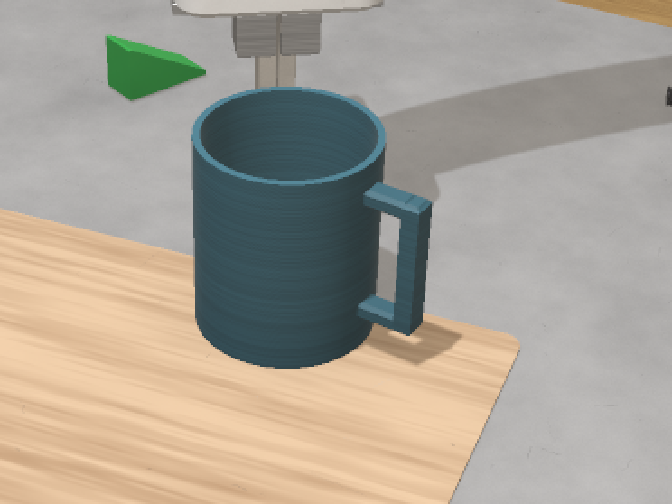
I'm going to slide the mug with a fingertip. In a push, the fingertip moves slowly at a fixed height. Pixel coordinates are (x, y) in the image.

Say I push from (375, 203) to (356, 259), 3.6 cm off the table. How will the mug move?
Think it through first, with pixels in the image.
In the image, it goes mostly down.
The center of mass is at (297, 243). Projected to the push's height, it's at (296, 255).
The push's line passes right of the center of mass.
Pushing down, right of the center of mass, turns it clockwise.
Answer: It slides, and turns clockwise by about 30° (seen from above).
